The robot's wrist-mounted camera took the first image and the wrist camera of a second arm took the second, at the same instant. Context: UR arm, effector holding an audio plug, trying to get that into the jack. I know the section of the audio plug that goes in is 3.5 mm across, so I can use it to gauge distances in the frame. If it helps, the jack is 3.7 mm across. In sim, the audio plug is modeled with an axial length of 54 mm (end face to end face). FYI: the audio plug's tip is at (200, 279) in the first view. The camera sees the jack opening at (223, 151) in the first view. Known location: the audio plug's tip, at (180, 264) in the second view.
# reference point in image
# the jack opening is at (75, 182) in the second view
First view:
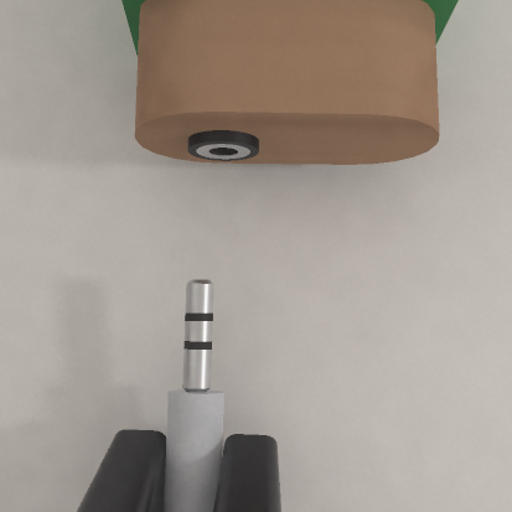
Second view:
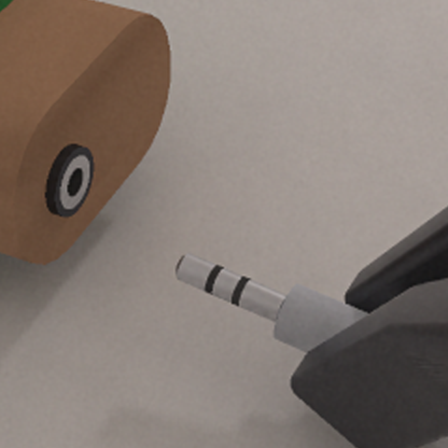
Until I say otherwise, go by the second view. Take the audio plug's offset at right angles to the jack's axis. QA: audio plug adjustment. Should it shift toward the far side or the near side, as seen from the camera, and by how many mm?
Near side, 2 mm

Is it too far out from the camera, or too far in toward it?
Too far out from the camera, 2 mm.

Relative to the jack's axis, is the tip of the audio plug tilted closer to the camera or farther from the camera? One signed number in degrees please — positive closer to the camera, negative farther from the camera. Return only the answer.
4

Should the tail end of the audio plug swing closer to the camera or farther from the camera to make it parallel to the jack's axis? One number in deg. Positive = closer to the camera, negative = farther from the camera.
4

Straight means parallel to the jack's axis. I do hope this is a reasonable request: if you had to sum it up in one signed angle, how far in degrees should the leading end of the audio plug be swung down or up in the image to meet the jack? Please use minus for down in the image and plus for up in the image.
-5°

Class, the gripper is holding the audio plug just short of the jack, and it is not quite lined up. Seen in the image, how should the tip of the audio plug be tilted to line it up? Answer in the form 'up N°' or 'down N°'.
down 5°
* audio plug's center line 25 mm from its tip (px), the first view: (193, 482)
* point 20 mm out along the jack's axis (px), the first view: (220, 309)
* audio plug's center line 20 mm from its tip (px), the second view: (334, 331)
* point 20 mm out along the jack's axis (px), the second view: (222, 227)
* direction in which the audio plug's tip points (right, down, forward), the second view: [-0.88, -0.37, 0.29]
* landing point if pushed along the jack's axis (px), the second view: (68, 228)
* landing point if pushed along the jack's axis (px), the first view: (203, 162)

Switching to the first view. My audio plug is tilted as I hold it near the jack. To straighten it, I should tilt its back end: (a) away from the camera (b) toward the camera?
b

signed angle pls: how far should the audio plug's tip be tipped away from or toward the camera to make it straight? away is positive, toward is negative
+7°

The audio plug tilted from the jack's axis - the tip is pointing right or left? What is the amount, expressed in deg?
right, 1°
